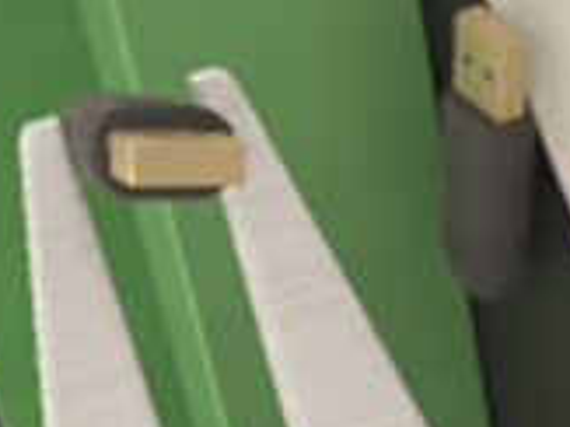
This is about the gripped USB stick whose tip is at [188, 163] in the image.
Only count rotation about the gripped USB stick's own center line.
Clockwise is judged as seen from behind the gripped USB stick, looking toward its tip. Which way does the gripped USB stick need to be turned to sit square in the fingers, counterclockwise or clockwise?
clockwise
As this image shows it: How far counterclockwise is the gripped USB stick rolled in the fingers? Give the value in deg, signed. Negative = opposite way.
-17
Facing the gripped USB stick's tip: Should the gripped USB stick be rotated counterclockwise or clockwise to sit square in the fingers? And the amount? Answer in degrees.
counterclockwise, 17°
